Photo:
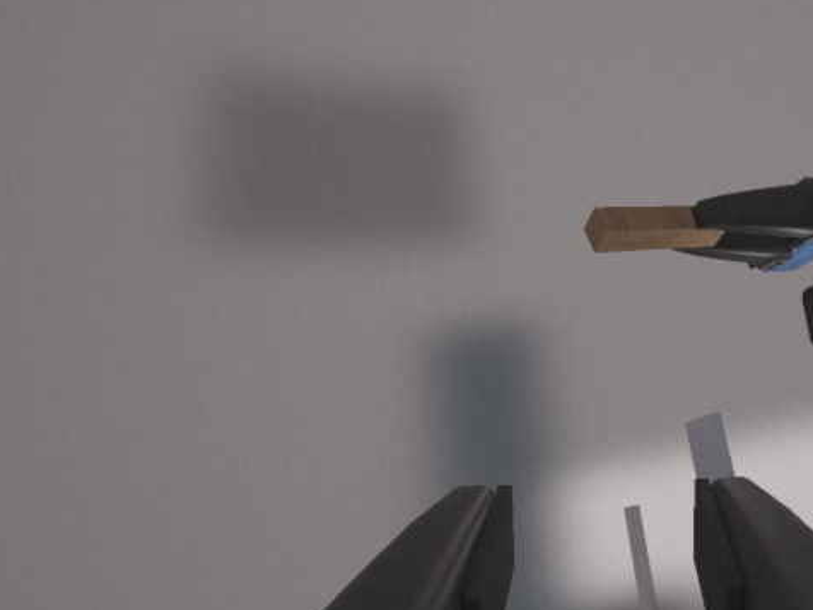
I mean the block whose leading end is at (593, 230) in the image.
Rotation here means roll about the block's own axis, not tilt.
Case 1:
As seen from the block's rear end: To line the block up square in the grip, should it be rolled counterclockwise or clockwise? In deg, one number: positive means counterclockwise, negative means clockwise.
17

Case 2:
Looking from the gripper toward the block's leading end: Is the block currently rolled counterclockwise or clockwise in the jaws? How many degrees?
17° clockwise

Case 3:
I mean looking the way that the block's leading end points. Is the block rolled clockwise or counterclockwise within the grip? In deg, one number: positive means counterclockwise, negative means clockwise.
-17
